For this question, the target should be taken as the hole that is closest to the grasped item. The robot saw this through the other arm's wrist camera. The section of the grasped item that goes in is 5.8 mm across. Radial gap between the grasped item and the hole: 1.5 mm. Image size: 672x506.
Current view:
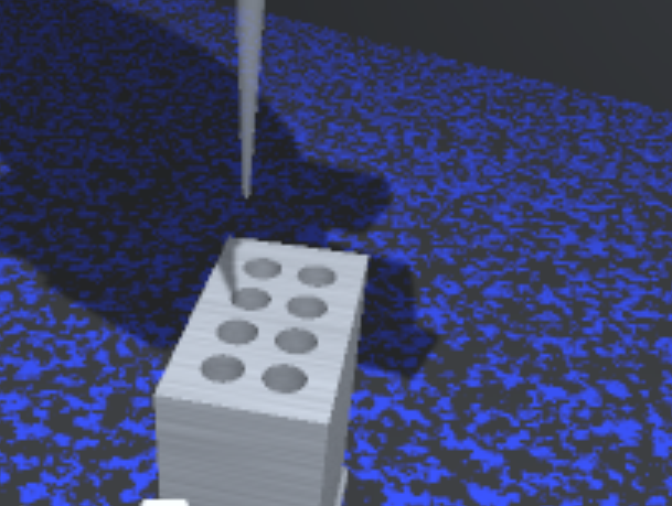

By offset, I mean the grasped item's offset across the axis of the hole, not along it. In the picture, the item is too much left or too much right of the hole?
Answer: Too much right
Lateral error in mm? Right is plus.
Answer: 1 mm
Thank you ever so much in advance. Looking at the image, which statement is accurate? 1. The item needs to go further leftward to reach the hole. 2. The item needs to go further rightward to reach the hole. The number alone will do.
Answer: 1
